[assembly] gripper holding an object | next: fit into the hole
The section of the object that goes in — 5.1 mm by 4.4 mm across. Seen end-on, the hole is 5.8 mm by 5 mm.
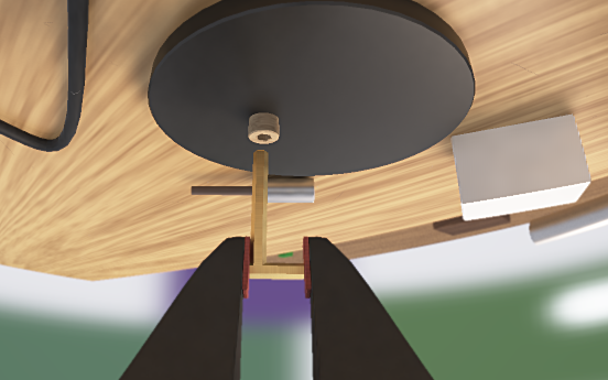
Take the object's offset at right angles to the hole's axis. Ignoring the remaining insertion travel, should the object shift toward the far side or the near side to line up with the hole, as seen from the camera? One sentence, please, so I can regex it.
It should shift toward the far side.
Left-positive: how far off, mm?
0.8 mm
